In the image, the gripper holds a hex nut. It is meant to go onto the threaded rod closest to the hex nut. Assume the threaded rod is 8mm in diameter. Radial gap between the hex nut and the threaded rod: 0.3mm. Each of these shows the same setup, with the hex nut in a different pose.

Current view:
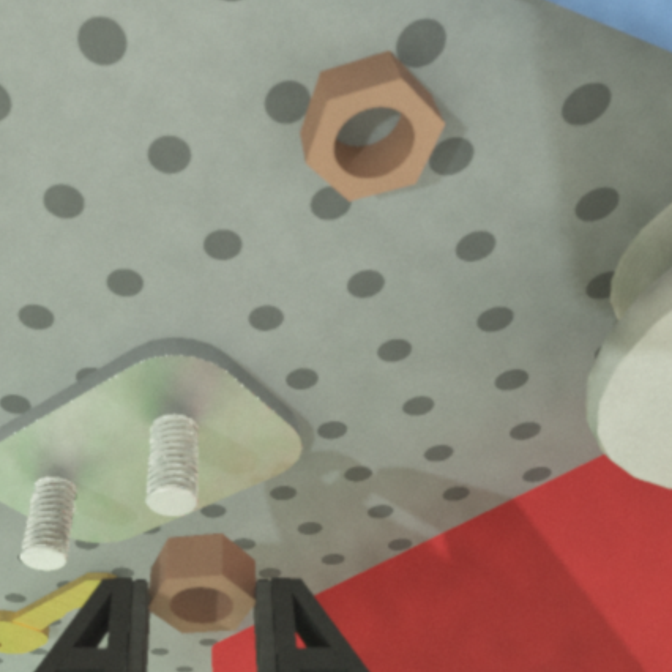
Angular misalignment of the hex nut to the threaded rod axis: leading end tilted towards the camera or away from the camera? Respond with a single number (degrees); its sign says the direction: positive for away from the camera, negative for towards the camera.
9
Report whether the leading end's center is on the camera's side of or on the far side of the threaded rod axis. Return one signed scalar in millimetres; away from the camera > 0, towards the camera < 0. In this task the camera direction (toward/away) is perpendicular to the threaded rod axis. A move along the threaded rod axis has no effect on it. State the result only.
-0.2
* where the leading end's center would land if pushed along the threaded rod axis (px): (202,502)

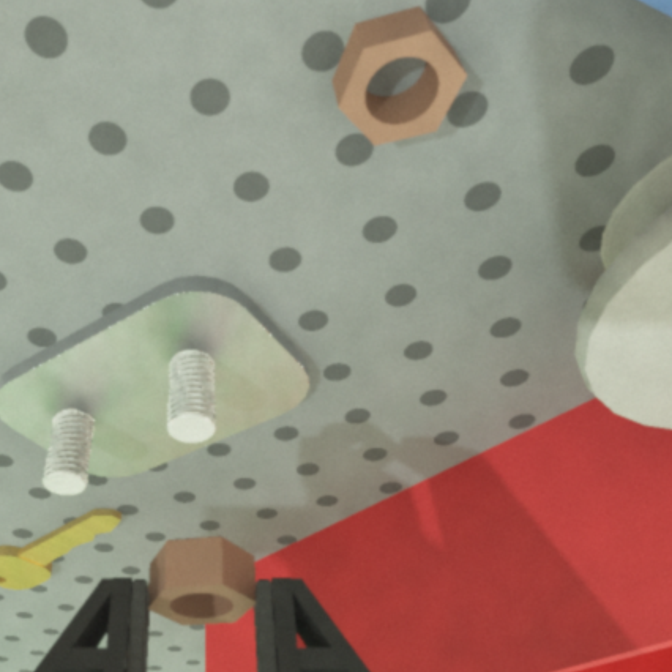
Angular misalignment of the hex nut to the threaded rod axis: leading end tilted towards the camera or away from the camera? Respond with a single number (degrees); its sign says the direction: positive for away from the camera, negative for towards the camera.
0
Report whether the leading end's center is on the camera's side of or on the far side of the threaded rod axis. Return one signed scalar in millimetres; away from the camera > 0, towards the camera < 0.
-0.8
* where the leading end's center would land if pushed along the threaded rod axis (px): (201,427)

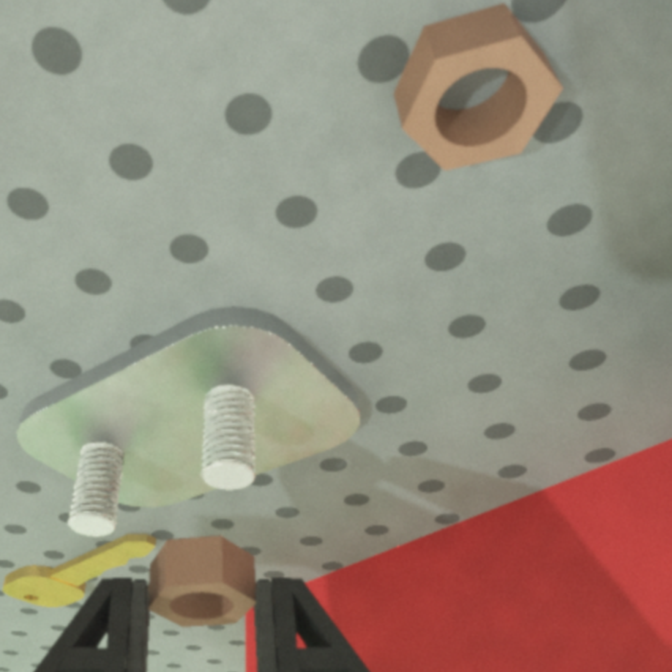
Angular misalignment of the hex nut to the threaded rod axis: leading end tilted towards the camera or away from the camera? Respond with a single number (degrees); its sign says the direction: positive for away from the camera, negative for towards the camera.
4
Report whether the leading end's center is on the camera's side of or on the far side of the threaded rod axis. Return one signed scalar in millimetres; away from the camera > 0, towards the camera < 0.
3.7
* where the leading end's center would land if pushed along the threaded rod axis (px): (204,488)
